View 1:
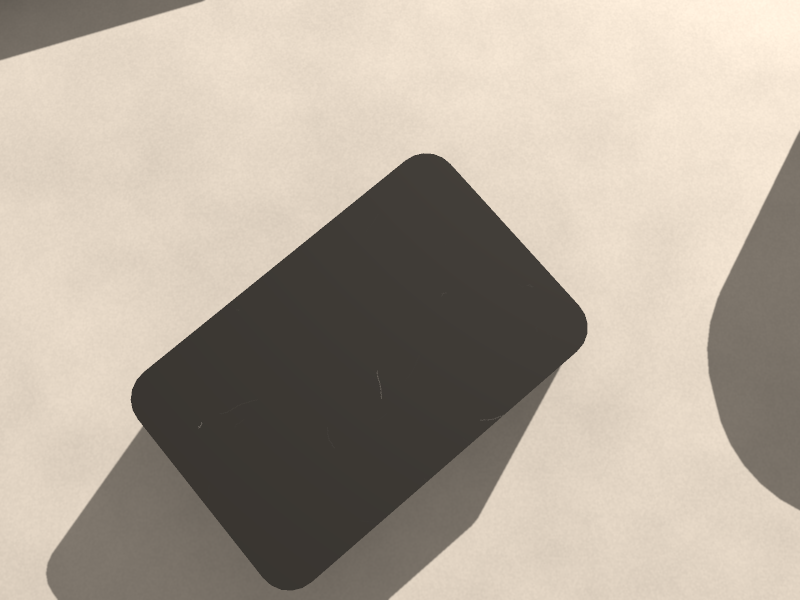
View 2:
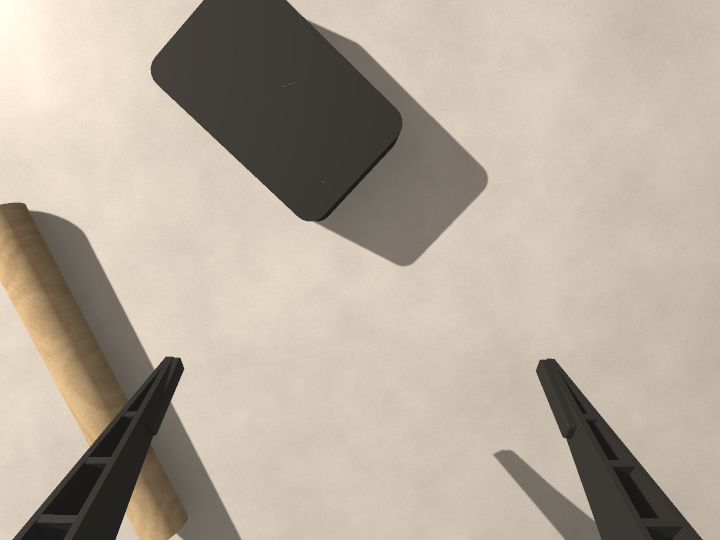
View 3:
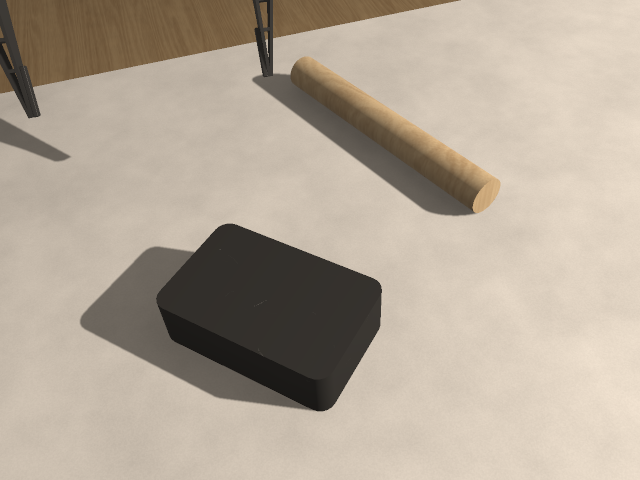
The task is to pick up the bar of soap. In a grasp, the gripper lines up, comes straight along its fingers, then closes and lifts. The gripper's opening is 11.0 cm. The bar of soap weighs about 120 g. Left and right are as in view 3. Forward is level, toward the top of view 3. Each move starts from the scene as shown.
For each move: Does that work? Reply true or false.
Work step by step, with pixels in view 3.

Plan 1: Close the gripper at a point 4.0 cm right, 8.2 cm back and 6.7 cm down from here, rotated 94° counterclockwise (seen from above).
Open fingertips: [215, 231] and [268, 407]
Their height above the table: 1.4 cm
Way in: clear.
The fingers overlap it by 1.7 cm from their tips.
They meet a corner or a slope.
That's too steep for friction to hold.
Answer: false

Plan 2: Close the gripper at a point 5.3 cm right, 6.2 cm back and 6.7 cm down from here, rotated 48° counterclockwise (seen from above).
Open fingertips: [204, 360] and [320, 207]
Their height above the table: 1.4 cm
Way in: clear.
The fingers overlap it by 1.7 cm from their tips.
Width at the pads: 6.1 cm
Once gripped, the pads press on it about 10° from head-on.
Weight: about 120 g
Center of mass: [271, 310]
The pads can hold that.
Answer: true

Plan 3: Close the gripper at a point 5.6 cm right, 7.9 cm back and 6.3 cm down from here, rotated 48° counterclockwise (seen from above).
Open fingertips: [206, 390] and [325, 224]
Their height above the table: 1.7 cm
Way in: clear.
The fingers overlap it by 1.3 cm from their tips.
Width at the pads: 6.0 cm
Once gripped, the pads press on it head-on.
Weight: about 120 g
Center of mass: [271, 310]
The pads can hold that.
Answer: true

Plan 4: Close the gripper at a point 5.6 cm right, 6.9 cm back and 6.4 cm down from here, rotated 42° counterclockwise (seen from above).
Open fingertips: [199, 365] and [334, 215]
Their height above the table: 1.7 cm
Way in: clear.
The fingers overlap it by 1.3 cm from their tips.
Width at the pads: 6.0 cm
Once gripped, the pads press on it head-on.
Weight: about 120 g
Center of mass: [271, 310]
The pads can hold that.
Answer: true

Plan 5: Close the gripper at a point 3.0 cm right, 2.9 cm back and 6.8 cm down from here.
Open fingertips: [126, 253] and [328, 211]
Their height above the table: 1.3 cm
Way in: clear.
Between the pads: nothing. They close 0.7 cm to the side of it.
Answer: false

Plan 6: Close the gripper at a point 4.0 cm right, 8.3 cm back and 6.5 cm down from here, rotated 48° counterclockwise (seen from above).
Open fingertips: [166, 401] and [294, 233]
Their height above the table: 1.6 cm
Way in: clear.
The fingers overlap it by 1.5 cm from their tips.
Width at the pads: 6.0 cm
Once gripped, the pads press on it head-on.
Weight: about 120 g
Center of mass: [271, 310]
The pads can hold that.
Answer: true

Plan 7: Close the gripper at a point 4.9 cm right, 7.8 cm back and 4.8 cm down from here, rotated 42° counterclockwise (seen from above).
Open fingertips: [172, 364] and [318, 206]
Their height above the table: 3.2 cm
Way in: clear.
Between the pads: nothing. They close 0.4 cm short of it.
Answer: false

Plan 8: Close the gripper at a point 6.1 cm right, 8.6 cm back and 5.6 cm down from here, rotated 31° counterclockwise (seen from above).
Open fingertips: [183, 377] and [360, 238]
Their height above the table: 2.4 cm
Way in: clear.
The fingers overlap it by 0.5 cm from their tips.
Width at the pads: 6.3 cm
Once gripped, the pads press on it about 15° from head-on.
Weight: about 120 g
Center of mass: [271, 310]
The pads can hold that.
Answer: true
